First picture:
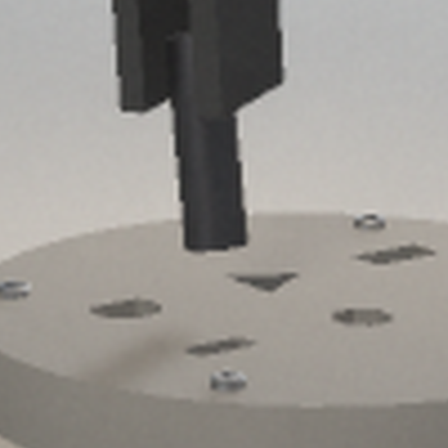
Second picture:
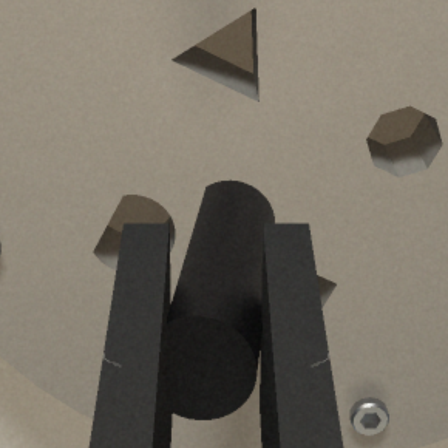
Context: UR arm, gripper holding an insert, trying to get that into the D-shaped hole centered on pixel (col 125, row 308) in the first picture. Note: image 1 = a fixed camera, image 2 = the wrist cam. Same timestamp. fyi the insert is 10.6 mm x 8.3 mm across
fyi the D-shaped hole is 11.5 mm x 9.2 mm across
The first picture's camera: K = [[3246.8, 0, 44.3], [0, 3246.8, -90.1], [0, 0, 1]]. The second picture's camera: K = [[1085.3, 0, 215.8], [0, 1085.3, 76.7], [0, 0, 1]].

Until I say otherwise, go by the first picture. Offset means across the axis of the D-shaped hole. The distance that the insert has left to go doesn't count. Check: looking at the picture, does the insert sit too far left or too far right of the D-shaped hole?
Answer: Too far right
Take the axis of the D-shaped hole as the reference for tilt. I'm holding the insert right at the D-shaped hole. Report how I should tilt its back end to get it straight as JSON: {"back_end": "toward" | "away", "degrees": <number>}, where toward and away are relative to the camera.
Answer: {"back_end": "toward", "degrees": 7}
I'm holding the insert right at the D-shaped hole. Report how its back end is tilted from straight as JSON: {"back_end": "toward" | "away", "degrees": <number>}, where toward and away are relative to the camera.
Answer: {"back_end": "away", "degrees": 7}
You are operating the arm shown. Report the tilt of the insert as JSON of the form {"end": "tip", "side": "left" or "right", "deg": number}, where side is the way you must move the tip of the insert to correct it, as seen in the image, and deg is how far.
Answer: {"end": "tip", "side": "left", "deg": 5}
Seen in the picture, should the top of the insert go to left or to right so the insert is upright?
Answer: right
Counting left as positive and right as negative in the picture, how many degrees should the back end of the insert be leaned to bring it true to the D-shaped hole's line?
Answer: -5°
